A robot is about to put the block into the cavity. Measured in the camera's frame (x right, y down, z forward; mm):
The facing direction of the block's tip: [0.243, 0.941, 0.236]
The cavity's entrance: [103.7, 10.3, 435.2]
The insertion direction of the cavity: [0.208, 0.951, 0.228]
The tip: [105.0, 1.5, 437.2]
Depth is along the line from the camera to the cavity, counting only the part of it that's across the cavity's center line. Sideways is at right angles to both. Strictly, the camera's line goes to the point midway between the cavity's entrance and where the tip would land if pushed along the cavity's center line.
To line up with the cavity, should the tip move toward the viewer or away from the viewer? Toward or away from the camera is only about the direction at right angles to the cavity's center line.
toward
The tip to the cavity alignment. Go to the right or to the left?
left
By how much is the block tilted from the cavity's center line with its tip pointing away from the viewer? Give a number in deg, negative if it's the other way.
1.0
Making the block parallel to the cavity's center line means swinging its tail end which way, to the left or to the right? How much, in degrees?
1.9° right
